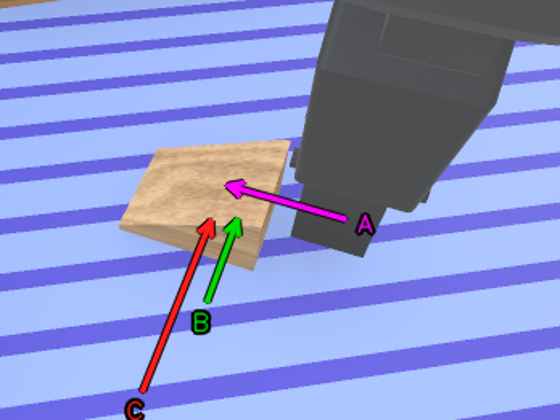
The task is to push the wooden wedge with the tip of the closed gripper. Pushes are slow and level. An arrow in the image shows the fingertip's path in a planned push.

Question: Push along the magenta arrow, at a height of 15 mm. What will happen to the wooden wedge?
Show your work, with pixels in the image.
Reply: The push goes from (344, 218) to (228, 185).
In the image, it goes mostly left.
The center of mass is at (220, 198). Projected to the push's height, it's at (221, 184).
The push's line passes through the center of mass.
Pushing left, through the center of mass, slides it with almost no turn.
Answer: It slides along with almost no turn.
